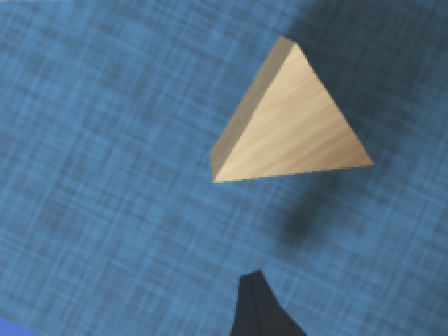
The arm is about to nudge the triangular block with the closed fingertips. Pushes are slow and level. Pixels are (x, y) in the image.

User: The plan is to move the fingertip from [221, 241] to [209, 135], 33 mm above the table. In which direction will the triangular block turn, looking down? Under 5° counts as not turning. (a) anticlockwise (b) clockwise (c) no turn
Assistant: b
